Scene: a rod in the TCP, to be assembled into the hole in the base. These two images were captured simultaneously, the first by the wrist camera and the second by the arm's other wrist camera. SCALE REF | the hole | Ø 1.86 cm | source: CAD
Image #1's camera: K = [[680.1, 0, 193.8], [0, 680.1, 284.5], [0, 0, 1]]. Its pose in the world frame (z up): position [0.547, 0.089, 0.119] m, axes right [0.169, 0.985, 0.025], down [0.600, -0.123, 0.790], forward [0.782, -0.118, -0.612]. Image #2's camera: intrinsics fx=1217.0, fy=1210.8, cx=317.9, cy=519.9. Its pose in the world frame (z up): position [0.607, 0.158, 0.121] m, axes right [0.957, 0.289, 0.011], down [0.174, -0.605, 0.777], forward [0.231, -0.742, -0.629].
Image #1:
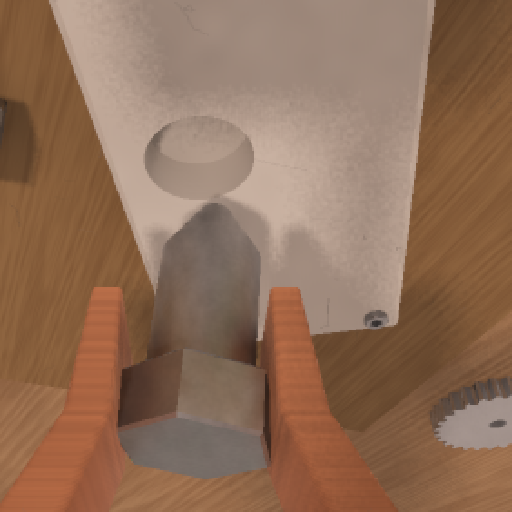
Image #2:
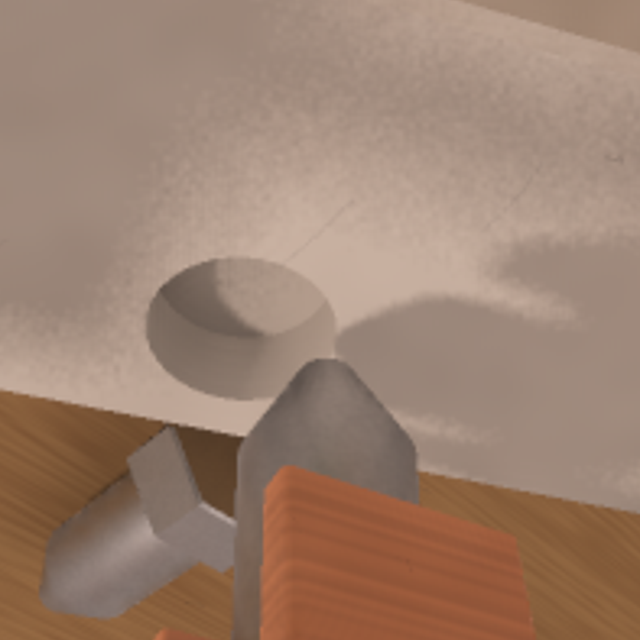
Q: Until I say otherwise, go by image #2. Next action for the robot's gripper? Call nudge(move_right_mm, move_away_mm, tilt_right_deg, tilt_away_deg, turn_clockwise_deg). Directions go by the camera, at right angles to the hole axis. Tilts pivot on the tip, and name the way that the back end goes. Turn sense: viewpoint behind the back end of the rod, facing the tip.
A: nudge(-8.1, -0.8, 0, -7, 0)
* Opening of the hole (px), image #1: (199, 160)
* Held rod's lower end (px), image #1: (215, 213)
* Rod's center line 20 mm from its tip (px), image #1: (206, 311)
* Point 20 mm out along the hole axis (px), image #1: (203, 250)
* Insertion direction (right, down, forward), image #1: [-0.02, -0.79, 0.61]
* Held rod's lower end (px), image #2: (326, 376)
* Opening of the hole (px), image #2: (241, 333)
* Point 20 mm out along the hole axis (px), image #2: (235, 489)
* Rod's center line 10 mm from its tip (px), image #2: (327, 462)
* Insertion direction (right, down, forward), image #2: [-0.01, -0.78, 0.63]
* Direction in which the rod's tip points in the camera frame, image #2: [-0.01, -0.85, 0.53]
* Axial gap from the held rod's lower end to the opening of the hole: 5.0 mm
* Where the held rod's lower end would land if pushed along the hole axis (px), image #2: (325, 340)
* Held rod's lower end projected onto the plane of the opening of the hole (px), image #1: (214, 193)
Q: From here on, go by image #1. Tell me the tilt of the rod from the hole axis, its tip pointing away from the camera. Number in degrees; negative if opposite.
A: -3
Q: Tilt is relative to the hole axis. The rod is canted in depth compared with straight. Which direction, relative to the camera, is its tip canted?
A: Toward the camera
